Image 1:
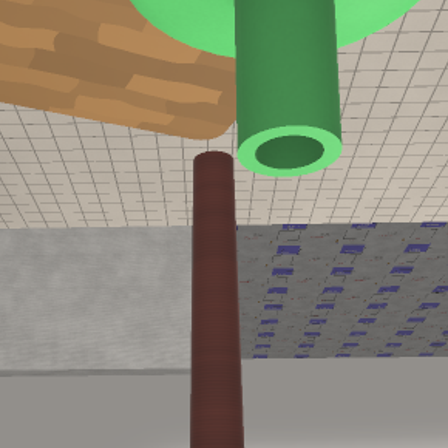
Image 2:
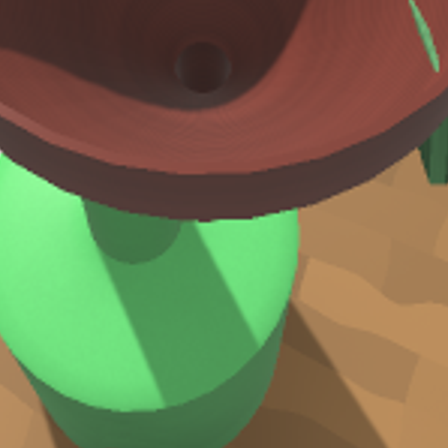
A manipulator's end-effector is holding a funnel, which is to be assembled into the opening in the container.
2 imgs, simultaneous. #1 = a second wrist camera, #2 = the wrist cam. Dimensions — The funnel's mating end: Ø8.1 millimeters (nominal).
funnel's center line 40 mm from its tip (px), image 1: (216, 406)
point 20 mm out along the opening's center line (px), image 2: (116, 95)
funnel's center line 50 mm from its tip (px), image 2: (202, 56)
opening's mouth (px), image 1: (289, 152)
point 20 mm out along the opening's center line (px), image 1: (293, 260)
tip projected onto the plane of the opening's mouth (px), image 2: (204, 216)
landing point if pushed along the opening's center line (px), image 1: (213, 120)
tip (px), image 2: (204, 201)
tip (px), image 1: (213, 160)
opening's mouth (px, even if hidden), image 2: (124, 145)
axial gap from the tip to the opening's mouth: 7 mm
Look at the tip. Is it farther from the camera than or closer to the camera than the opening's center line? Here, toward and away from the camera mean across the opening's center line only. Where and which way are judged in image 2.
closer
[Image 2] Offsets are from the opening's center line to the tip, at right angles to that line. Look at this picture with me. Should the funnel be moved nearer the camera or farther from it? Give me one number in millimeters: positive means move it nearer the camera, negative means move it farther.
-13 mm
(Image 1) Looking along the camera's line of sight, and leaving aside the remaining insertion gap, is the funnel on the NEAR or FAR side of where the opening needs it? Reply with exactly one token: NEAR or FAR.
NEAR
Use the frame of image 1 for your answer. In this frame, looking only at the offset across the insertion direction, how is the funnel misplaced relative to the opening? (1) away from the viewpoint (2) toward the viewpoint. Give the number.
2
